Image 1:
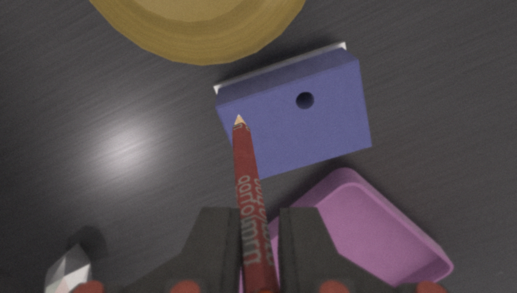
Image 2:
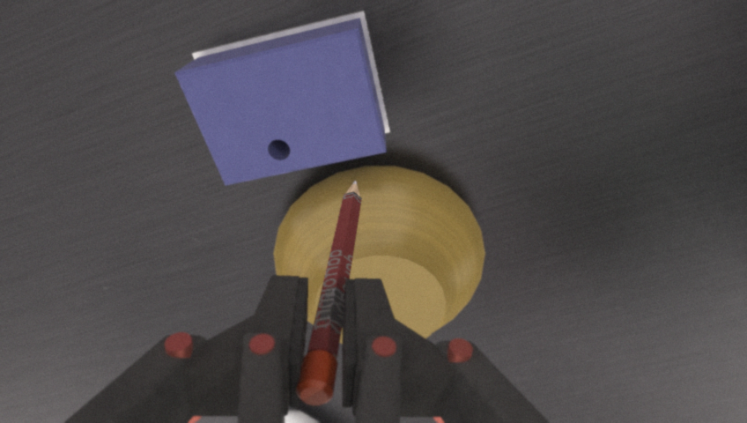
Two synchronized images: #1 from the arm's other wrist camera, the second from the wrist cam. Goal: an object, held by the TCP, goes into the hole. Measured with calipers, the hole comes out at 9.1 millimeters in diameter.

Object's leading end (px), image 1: (238, 115)
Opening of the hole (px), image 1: (305, 100)
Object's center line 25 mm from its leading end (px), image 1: (242, 144)
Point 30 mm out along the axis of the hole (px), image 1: (318, 128)
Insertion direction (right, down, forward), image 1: [-0.05, -0.50, 0.86]
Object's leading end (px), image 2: (355, 181)
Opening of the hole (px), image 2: (279, 150)
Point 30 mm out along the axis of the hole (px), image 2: (263, 184)
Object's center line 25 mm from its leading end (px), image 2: (348, 216)
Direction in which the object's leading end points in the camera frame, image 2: [0.05, -0.51, 0.86]
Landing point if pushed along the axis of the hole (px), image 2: (356, 160)
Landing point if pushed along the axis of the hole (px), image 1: (238, 98)
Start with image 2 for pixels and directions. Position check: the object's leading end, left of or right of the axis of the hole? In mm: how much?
31.5 mm right
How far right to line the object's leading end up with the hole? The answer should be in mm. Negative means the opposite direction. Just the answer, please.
-31.5
